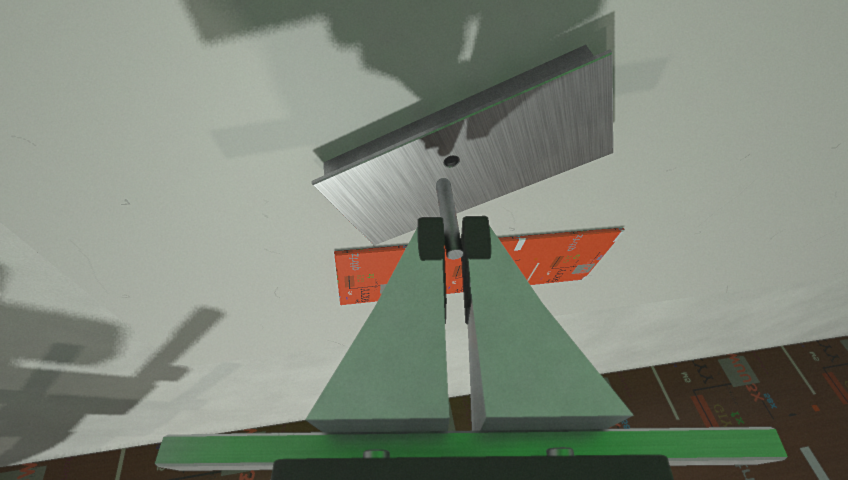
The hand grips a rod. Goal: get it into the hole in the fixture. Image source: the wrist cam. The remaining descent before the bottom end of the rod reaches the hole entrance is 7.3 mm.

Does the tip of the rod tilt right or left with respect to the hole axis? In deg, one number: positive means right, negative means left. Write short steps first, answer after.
Tip at x=442, y=180
20 mm back along its center line: x=451, y=231
If it were straight, that would be at x=456, y=230
The difference has a component of 5.2 px left
At about 3.49 px/mm, that's 5.2 / 3.49 = 1.5 mm
Its rear end leans asin(1.5 / 20) = 4° that way, so its tip points right
=> 4
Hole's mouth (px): x=451, y=161
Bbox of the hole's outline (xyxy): [444, 155, 459, 167]
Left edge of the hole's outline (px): x=444, y=163
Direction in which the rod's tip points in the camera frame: [-0.10, -0.82, 0.56]
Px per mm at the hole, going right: 3.1
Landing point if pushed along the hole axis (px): x=437, y=163
